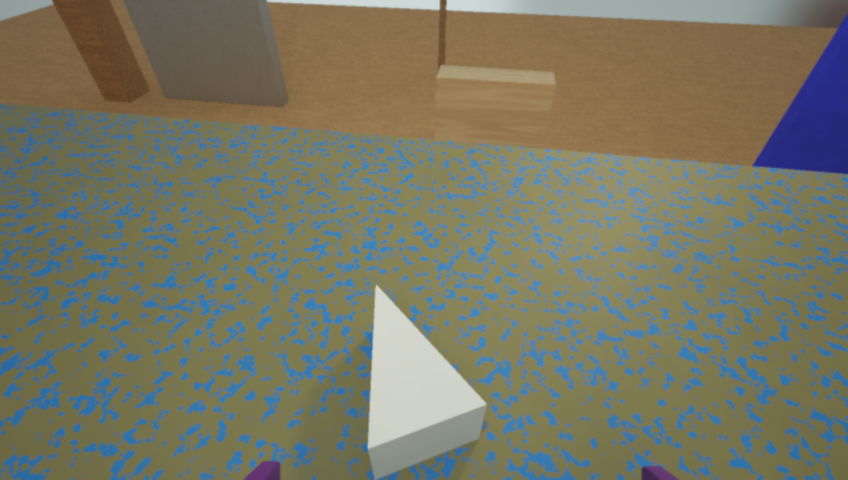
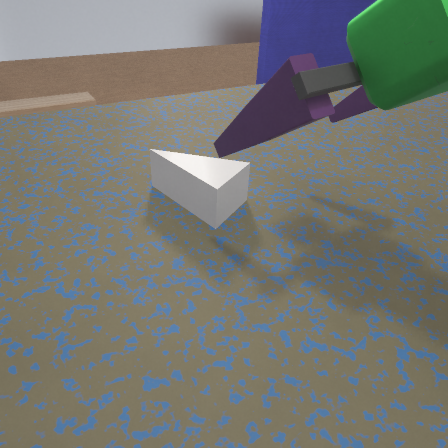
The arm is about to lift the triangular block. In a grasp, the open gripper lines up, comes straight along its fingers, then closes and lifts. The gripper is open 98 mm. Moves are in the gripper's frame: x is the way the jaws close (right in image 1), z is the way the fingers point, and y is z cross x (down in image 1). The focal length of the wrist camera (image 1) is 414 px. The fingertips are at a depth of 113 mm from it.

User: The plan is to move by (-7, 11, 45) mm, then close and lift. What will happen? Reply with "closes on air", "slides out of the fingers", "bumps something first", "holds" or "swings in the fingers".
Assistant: closes on air
